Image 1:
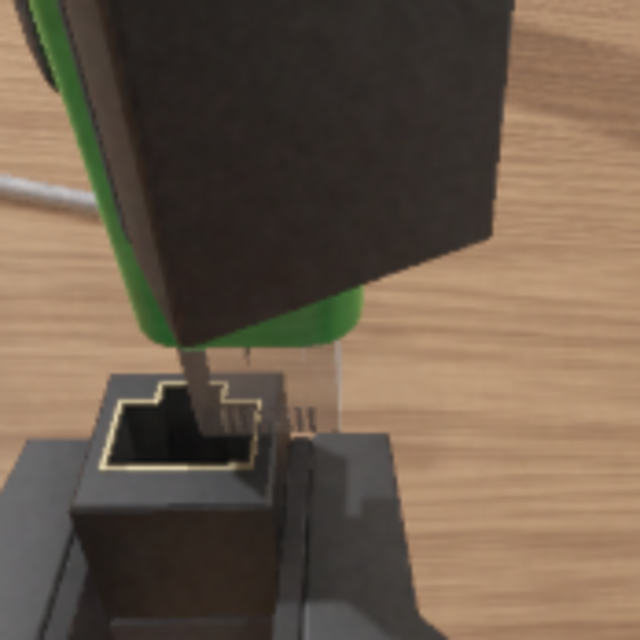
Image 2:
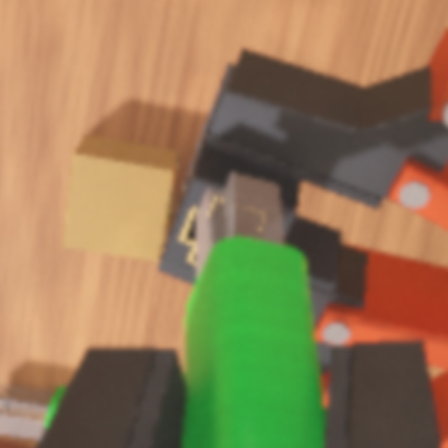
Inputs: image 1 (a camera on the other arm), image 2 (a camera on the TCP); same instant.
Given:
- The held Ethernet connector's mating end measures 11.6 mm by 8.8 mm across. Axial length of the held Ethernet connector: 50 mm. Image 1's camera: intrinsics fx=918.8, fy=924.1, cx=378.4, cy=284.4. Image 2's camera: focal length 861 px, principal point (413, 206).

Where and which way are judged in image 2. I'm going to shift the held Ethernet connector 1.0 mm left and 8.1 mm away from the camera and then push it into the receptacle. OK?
No. Swing the held Ethernet connector's back end 10° left, pivoting on its tip. Then make that move, and guide it straight in.
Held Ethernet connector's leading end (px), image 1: (274, 401)
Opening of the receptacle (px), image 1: (183, 433)
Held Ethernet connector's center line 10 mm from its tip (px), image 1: (261, 328)
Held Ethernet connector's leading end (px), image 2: (241, 210)
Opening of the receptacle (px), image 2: (227, 237)
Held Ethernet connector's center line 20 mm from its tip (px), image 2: (246, 313)
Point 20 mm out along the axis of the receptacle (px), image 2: (205, 332)
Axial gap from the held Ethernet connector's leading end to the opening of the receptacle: 3.6 mm
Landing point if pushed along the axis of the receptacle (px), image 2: (244, 195)
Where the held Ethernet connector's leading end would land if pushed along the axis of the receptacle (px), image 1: (277, 430)

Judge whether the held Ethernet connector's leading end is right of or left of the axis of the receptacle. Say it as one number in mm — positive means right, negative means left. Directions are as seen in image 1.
8.0

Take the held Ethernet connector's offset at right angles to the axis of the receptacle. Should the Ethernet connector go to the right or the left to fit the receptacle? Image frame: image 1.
It should go to the left.
